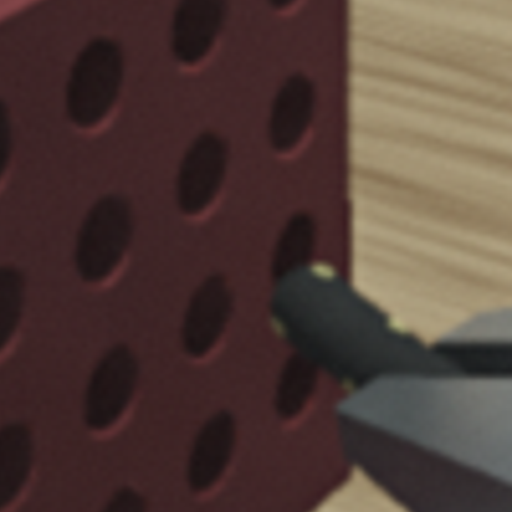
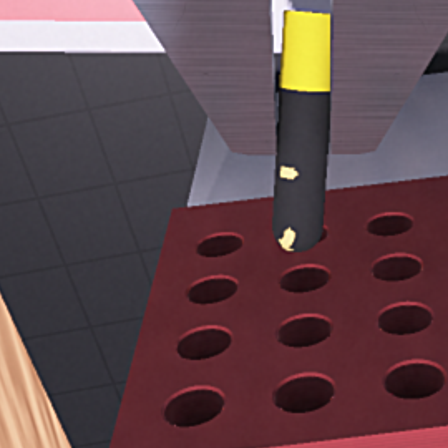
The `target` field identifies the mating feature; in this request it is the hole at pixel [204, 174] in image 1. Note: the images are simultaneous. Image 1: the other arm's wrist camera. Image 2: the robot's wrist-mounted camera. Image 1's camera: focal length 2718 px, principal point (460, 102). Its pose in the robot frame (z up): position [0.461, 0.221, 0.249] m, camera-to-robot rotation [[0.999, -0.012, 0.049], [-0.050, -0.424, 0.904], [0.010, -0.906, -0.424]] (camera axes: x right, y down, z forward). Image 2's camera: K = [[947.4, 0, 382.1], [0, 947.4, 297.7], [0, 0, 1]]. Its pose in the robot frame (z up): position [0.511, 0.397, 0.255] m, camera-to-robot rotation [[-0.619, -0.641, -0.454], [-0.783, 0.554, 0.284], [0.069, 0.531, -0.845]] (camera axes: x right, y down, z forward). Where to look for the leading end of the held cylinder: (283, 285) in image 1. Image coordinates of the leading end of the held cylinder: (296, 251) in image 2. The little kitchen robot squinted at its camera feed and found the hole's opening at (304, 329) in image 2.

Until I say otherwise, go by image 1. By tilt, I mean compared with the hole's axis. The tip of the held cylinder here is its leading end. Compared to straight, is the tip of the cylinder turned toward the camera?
No
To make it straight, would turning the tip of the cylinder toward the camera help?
Yes
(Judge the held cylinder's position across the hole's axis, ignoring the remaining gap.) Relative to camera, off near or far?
Far
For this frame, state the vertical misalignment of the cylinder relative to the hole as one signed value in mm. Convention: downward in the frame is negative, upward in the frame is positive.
-7.9 mm
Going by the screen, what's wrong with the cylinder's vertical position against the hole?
It's low
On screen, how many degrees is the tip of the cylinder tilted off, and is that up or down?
19°, up
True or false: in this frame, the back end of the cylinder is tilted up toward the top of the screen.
False
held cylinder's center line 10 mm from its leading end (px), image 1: (358, 344)
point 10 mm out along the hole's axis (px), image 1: (294, 199)
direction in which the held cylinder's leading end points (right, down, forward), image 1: [-0.72, -0.51, 0.47]
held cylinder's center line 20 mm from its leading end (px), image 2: (303, 121)
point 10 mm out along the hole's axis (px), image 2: (294, 274)
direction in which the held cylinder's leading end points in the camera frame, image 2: [-0.09, 0.95, 0.29]
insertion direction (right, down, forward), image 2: [0.10, 0.84, 0.54]
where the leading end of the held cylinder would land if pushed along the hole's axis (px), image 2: (304, 297)
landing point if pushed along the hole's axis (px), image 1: (207, 263)
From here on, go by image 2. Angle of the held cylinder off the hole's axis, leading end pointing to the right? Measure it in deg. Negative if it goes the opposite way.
-13
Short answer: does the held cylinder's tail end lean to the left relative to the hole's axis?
no
